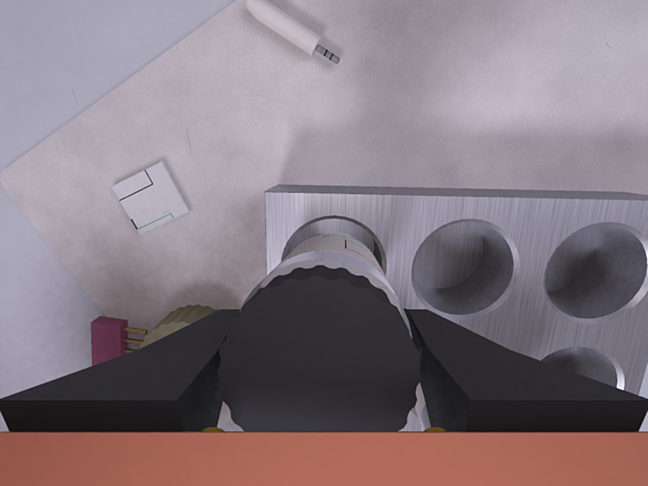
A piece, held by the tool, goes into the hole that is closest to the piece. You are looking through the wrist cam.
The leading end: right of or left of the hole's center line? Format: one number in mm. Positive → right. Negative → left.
-0.6

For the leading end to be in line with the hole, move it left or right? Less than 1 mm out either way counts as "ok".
ok

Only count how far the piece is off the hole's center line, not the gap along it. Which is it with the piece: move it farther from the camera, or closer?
Move it closer to the camera, 0.9 mm.

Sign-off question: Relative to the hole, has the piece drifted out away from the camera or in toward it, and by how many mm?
Out away from the camera, 0.9 mm

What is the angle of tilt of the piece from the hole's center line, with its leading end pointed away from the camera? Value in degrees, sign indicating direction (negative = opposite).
7

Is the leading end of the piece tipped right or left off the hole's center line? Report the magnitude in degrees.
2° right

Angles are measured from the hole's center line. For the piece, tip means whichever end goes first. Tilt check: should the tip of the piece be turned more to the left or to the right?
left

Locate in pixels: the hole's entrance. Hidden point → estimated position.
(333,267)

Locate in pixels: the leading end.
(332,278)

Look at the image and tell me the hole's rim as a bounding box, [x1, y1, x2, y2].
[285, 219, 382, 312]

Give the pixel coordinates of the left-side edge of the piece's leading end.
(289,277)

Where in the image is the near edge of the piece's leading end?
(332,235)

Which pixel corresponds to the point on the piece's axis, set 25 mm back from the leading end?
(330,292)

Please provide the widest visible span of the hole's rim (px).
98

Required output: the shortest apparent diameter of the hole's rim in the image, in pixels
93

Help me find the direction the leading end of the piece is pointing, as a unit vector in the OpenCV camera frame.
[0.06, -0.12, 0.99]

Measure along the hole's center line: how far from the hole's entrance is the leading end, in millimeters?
13.2 mm

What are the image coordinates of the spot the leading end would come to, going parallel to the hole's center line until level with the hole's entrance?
(332,269)

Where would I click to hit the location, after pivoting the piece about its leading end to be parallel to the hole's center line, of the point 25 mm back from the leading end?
(331,299)
